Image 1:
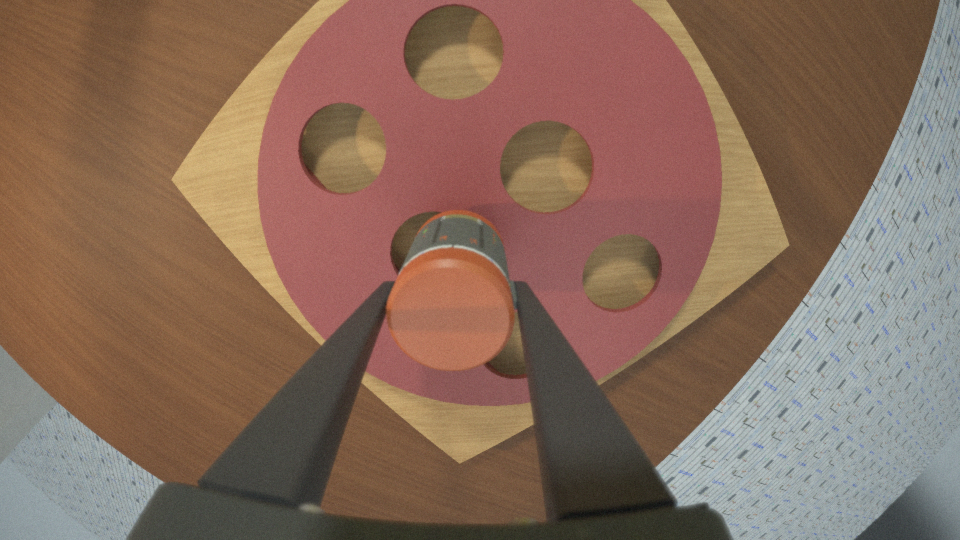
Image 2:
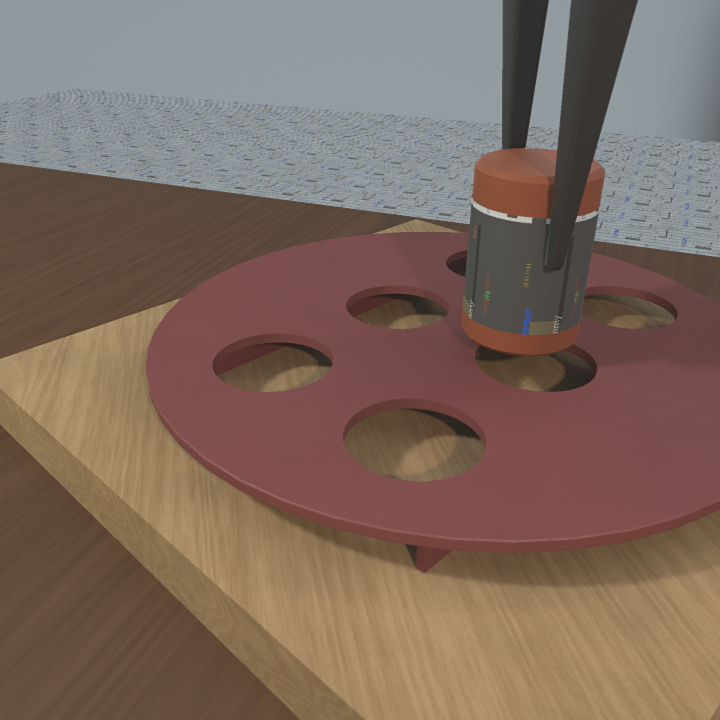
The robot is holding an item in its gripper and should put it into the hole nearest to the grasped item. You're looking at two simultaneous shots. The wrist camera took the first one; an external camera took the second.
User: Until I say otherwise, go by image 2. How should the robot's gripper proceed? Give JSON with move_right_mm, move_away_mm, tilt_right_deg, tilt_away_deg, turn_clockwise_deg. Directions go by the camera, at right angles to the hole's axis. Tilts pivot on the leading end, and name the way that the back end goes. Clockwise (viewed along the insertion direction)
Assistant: {"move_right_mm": 7.7, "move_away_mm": -10.4, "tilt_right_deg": 0, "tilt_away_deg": 0, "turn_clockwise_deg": 0}
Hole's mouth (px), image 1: (434, 255)
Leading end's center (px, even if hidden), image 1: (458, 253)
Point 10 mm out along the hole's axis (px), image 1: (432, 262)
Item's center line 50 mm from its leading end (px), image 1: (452, 300)
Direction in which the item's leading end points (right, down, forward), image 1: [0.00, -0.39, 0.92]
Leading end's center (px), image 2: (518, 331)
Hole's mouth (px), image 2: (535, 360)
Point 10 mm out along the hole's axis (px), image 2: (538, 337)
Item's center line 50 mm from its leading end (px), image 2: (534, 206)
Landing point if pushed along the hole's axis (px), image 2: (516, 345)
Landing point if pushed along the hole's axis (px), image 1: (459, 248)
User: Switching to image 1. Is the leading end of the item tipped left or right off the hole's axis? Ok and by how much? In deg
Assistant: 0°
